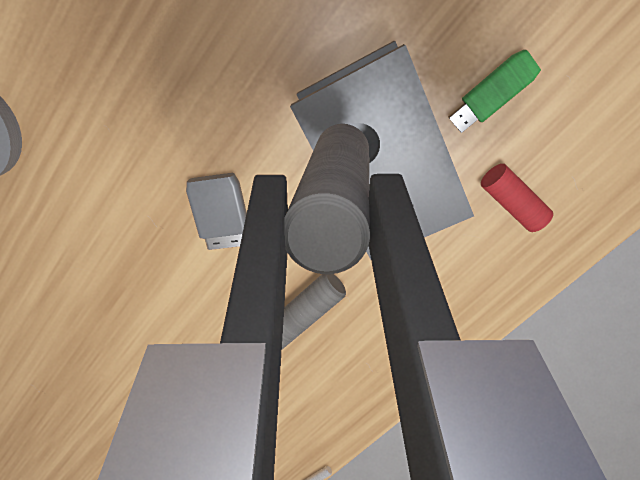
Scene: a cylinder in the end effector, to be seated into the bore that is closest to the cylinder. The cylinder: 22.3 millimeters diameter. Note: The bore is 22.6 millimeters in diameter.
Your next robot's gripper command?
Tilt the cylinder's tail end 4° right, pivoting on its tip. Move the cylinder 8.6 mm right and 8.7 mm down in the image. Then push it straight in.
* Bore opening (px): [358, 145]
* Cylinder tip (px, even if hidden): [342, 149]
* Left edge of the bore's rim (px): [336, 145]
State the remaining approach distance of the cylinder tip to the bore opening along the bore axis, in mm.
Can't tell exactly when looking along the axis: roughly 31 to 56 mm. A side view would settle it.
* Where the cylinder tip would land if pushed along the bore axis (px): [341, 128]
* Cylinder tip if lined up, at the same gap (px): [362, 169]
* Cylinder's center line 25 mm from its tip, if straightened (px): [343, 166]
